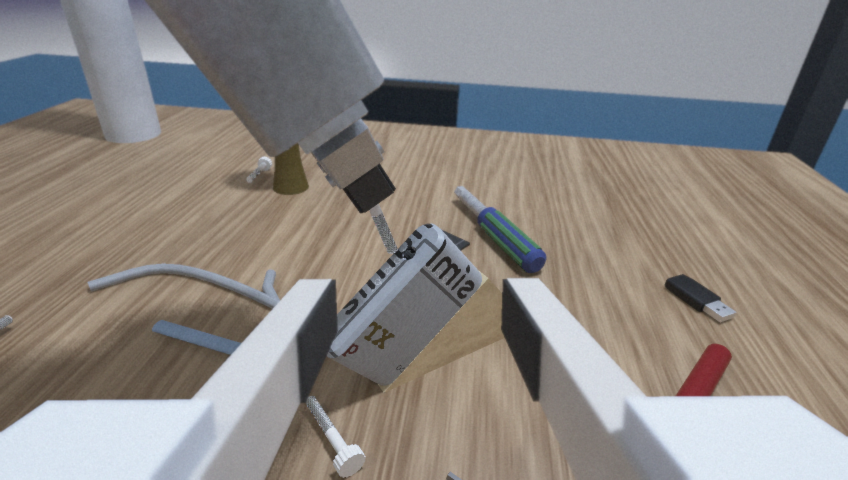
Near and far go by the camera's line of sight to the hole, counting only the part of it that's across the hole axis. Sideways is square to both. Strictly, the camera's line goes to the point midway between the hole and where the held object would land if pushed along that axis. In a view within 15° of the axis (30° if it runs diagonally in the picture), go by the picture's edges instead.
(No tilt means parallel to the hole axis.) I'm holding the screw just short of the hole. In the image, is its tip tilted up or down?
Down
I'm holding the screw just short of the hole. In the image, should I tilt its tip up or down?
Up
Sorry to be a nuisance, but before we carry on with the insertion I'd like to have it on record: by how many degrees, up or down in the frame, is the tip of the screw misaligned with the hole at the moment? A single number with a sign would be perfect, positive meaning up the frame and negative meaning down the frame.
-20°
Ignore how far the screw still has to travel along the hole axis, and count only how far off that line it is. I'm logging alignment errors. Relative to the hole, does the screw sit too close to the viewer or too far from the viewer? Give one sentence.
It sits too far from the viewer.
